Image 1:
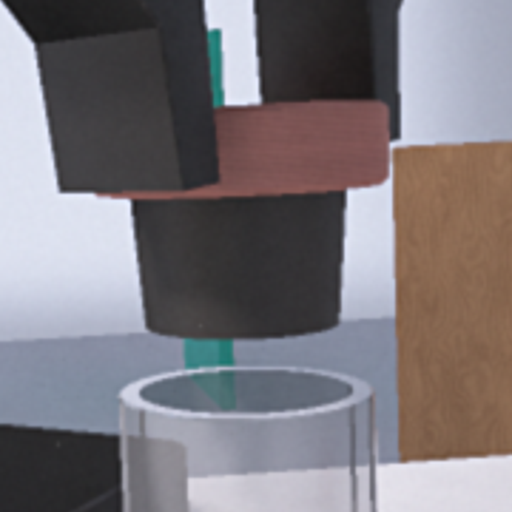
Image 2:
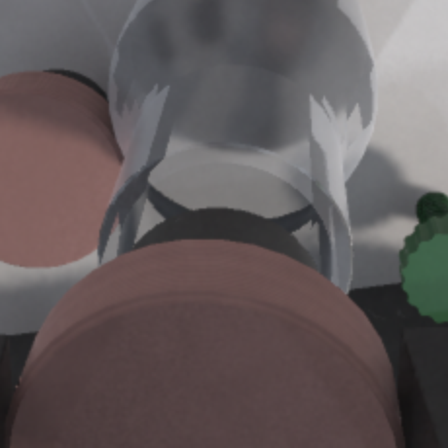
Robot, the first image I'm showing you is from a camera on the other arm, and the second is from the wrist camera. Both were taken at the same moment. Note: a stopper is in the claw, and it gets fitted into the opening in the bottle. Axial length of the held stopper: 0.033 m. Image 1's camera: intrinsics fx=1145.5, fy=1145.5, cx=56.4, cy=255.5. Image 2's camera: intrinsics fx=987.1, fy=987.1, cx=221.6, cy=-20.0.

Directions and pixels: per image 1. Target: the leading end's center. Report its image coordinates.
(241, 323)

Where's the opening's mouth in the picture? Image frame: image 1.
(244, 389)

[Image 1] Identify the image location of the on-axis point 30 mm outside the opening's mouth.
(237, 196)

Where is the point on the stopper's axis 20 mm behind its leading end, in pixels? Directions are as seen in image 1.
(236, 194)

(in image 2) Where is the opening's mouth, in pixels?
(224, 261)

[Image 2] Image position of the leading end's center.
(220, 301)

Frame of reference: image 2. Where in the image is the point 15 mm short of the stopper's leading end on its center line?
(213, 369)

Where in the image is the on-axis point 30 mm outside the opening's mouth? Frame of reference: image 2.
(209, 394)

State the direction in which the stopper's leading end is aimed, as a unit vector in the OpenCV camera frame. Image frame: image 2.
[0.06, -0.27, 0.96]

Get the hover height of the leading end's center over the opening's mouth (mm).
10.3

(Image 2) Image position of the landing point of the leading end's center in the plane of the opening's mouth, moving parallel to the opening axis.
(224, 262)

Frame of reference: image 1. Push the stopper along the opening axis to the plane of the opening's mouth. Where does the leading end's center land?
(243, 389)
